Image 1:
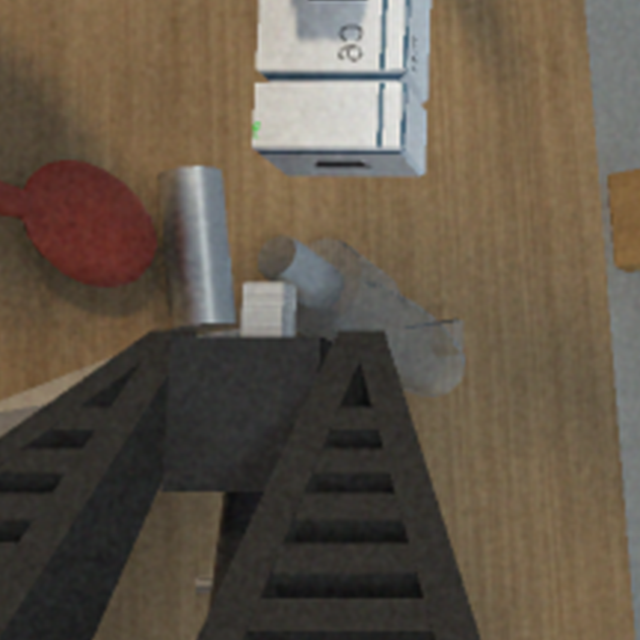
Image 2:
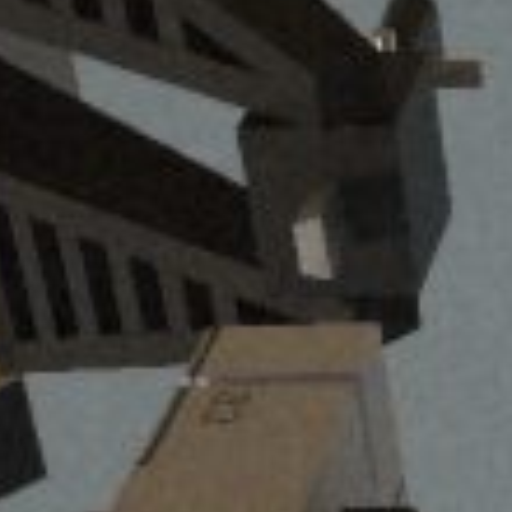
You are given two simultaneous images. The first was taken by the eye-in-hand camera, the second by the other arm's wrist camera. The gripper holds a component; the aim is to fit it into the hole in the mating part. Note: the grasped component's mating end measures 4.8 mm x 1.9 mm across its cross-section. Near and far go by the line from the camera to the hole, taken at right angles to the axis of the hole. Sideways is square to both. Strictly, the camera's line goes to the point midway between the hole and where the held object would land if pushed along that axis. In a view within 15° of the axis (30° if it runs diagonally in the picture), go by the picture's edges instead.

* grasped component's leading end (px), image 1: x=266, y=284
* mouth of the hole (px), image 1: x=341, y=164
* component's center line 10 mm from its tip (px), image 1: x=261, y=396
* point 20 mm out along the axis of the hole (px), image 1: x=332, y=384
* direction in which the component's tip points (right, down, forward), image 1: [0.00, -0.99, 0.16]
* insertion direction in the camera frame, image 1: [0.00, -0.99, 0.16]
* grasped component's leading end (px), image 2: x=311, y=249
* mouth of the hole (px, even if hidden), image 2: x=312, y=415
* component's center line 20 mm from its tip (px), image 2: x=374, y=123
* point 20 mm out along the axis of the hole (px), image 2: x=377, y=265
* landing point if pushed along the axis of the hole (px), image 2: x=269, y=335
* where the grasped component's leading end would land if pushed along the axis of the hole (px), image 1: x=272, y=160

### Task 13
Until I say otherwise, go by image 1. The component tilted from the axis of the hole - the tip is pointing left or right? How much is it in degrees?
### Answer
0°

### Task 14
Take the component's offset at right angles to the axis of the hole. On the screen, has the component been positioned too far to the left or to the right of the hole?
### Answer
It has been positioned too far to the left.

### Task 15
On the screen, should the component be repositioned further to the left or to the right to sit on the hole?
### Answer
It should be repositioned further to the right.

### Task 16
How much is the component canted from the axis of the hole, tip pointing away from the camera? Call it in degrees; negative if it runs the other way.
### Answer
0

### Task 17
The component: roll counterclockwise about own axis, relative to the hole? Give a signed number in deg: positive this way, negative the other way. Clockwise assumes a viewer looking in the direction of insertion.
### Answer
0
